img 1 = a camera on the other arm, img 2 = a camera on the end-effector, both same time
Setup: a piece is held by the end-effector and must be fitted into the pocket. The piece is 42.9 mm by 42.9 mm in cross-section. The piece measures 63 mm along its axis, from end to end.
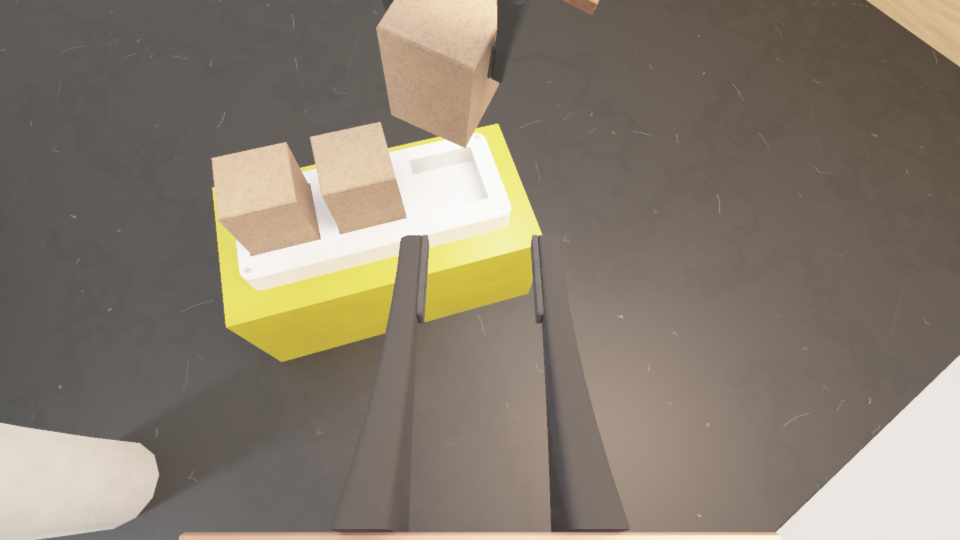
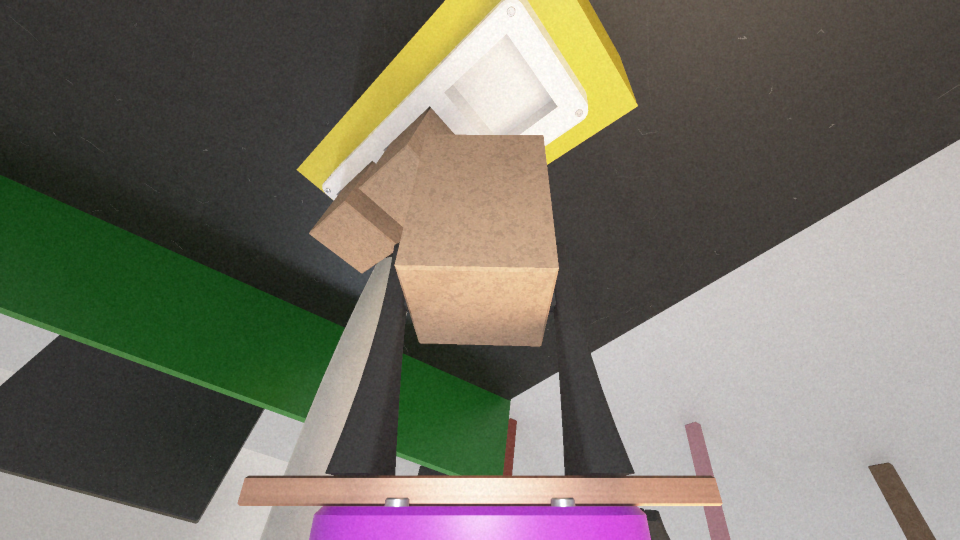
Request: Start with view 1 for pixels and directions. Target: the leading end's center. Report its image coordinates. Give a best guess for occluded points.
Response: (446,100)
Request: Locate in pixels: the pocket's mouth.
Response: (448,178)
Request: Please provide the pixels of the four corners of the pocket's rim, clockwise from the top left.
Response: (408,160), (470,146), (489,198), (424,213)
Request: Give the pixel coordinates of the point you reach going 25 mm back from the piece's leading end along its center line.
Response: (446,70)
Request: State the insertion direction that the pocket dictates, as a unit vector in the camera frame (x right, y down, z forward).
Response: [-0.03, 0.40, 0.92]
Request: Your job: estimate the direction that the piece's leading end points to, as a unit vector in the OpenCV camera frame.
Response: [-0.08, 0.25, 0.96]
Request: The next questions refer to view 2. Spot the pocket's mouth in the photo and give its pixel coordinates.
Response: (500,99)
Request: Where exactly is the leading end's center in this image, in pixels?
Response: (484,181)
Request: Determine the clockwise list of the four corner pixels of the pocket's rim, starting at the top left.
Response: (444,92), (506,33), (557,106), (495,152)
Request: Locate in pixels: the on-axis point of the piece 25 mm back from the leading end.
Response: (482,224)
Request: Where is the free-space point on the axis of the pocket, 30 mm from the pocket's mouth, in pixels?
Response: (493,122)
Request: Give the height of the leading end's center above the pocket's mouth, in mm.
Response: 79.5
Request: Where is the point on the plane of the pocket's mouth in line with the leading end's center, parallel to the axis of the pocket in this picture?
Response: (505,106)
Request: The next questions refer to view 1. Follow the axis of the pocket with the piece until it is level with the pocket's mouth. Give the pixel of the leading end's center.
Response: (450,184)
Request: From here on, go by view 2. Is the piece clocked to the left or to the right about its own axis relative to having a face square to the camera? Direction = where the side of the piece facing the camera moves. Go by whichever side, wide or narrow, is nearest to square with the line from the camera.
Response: Left
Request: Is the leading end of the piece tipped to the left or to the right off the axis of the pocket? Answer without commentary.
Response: Left
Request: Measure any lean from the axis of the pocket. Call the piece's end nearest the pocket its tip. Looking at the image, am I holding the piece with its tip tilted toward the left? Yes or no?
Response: Yes
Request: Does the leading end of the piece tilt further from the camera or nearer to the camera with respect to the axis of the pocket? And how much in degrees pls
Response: 5° nearer
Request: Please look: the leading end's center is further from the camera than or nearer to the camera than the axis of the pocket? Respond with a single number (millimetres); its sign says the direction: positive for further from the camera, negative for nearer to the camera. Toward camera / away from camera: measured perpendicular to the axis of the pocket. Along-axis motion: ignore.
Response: +2.4
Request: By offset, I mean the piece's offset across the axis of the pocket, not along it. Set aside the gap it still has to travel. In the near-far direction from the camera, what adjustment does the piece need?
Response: Move it nearer the camera.
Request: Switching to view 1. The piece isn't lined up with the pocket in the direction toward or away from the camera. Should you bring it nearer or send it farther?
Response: Farther
